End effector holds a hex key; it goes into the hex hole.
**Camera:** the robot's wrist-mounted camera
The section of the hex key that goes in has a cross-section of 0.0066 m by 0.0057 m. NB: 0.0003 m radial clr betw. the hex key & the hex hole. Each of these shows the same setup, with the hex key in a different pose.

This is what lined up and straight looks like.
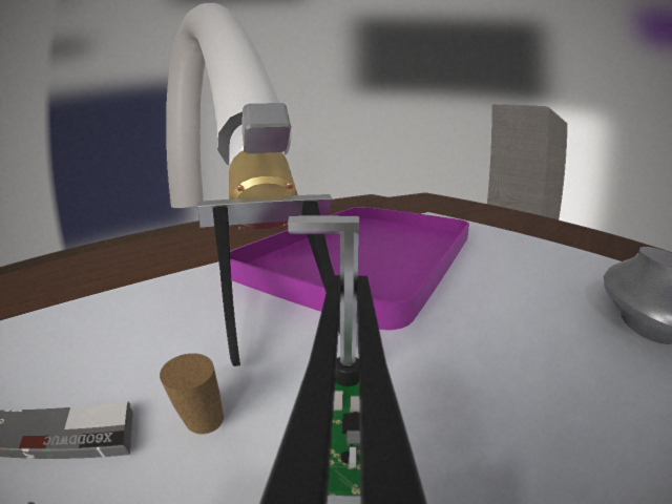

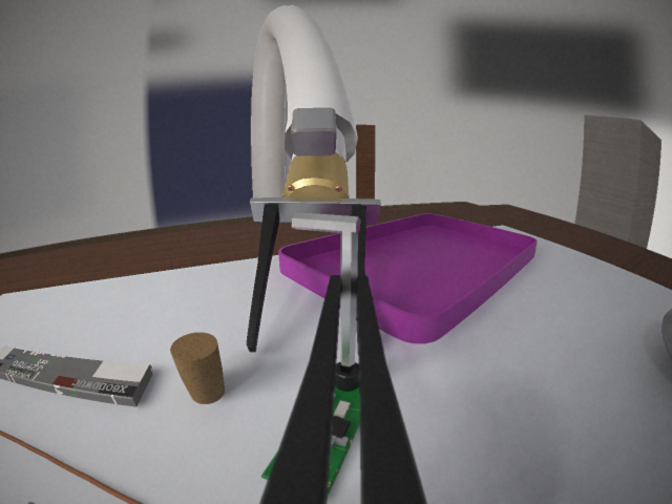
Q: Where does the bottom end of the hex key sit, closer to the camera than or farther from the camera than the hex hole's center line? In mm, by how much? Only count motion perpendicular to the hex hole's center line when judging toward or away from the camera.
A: 0 mm

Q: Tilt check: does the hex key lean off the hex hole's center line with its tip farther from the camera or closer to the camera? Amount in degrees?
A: 0 degrees

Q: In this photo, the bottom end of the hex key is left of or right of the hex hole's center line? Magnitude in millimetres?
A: 0 mm

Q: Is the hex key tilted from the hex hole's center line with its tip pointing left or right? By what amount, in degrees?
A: 0 degrees
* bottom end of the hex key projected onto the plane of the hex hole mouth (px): [347, 368]

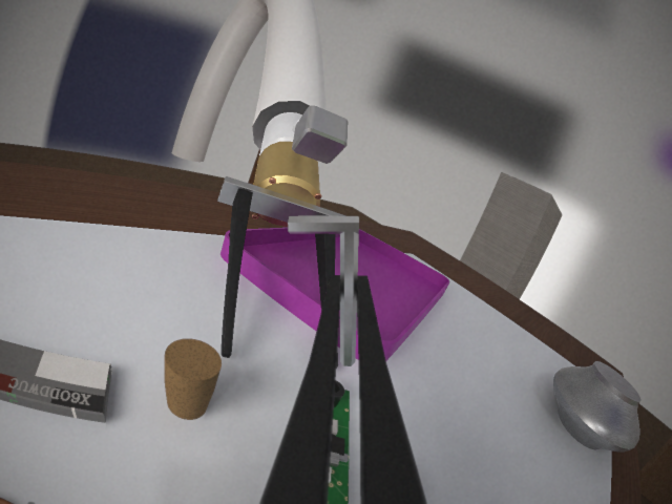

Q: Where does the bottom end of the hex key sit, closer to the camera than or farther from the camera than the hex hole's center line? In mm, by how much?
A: closer, 1 mm

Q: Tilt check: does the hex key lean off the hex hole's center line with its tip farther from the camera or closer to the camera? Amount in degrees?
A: farther, 8 degrees

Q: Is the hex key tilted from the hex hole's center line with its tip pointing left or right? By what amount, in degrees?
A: right, 20 degrees
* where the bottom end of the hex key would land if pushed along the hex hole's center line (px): [332, 389]

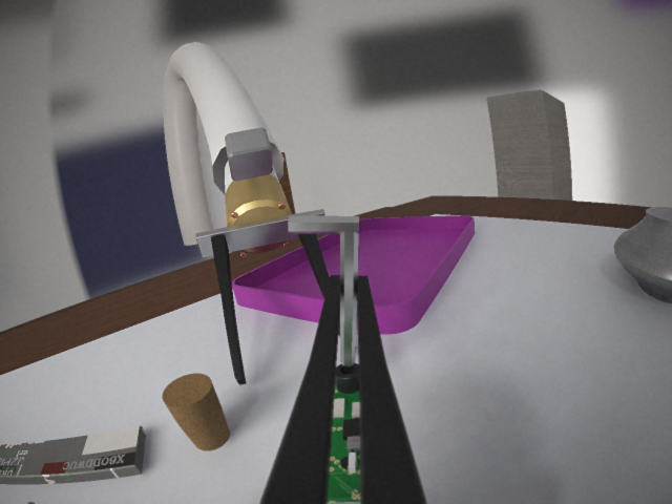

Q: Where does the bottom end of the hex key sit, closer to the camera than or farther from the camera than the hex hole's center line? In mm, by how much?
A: farther, 2 mm

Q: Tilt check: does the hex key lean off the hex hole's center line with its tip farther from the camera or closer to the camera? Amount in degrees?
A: farther, 4 degrees

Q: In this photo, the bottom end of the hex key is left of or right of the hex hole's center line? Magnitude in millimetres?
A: right, 1 mm

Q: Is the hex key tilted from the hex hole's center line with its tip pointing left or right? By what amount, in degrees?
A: left, 9 degrees
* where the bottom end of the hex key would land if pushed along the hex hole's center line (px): [348, 366]

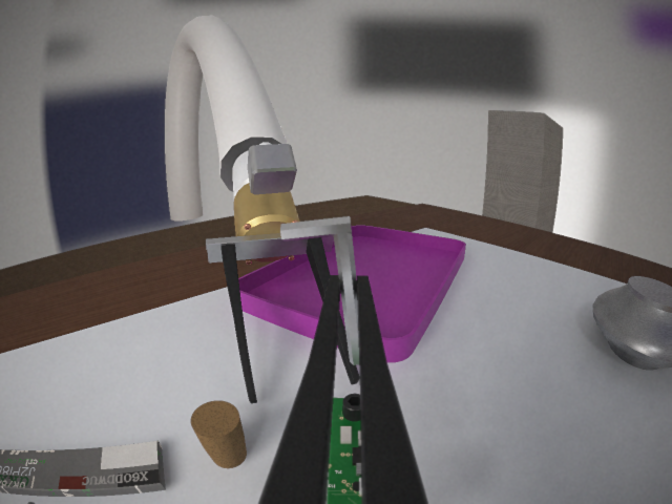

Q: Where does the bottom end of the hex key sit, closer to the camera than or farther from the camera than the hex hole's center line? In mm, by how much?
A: closer, 1 mm

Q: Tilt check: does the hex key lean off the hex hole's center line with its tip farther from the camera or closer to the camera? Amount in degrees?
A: farther, 2 degrees

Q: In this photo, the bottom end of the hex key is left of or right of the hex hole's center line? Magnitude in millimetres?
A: 0 mm

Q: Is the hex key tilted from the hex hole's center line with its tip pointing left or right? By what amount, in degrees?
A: right, 6 degrees
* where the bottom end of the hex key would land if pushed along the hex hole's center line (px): [355, 403]

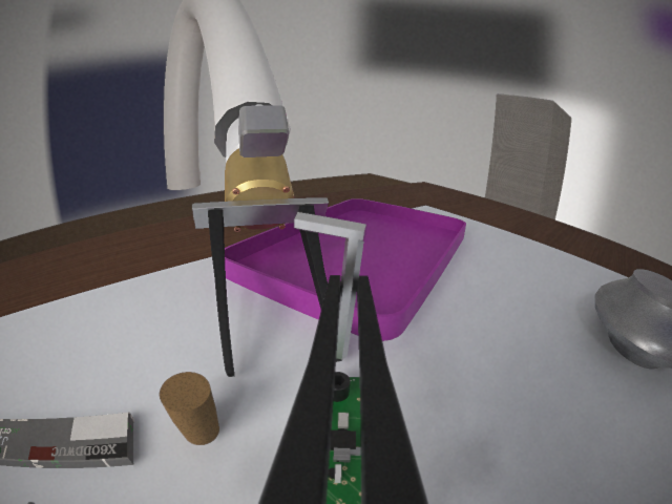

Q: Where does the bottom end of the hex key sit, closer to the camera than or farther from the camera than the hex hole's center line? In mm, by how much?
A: farther, 6 mm

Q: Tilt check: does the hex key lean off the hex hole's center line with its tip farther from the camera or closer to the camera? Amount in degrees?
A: farther, 5 degrees

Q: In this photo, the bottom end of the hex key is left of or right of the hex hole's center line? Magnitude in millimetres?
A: right, 1 mm

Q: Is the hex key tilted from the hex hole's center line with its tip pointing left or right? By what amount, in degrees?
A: left, 3 degrees
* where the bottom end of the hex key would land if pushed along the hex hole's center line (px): [338, 371]

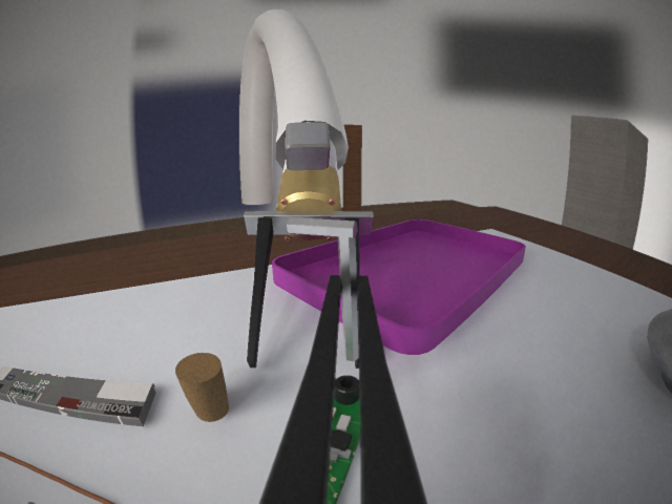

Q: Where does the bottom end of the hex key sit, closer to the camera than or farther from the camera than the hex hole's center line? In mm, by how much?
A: farther, 4 mm

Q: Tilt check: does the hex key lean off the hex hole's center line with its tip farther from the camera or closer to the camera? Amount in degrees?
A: farther, 7 degrees

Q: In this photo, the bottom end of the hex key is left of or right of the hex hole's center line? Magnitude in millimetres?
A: right, 2 mm

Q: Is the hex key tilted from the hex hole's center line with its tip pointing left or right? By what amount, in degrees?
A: right, 3 degrees
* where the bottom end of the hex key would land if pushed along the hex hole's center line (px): [351, 377]

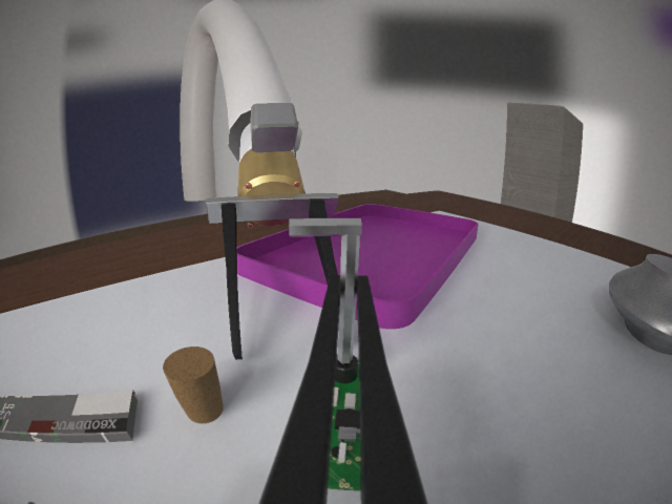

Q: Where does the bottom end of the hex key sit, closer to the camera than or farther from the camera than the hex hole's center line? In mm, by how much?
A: closer, 1 mm

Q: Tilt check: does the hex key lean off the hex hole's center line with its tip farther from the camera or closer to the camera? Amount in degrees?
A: farther, 3 degrees

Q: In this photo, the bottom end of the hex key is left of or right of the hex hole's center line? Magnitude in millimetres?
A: 0 mm

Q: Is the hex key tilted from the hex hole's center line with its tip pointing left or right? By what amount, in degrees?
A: left, 1 degree
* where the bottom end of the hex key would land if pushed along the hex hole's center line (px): [344, 362]
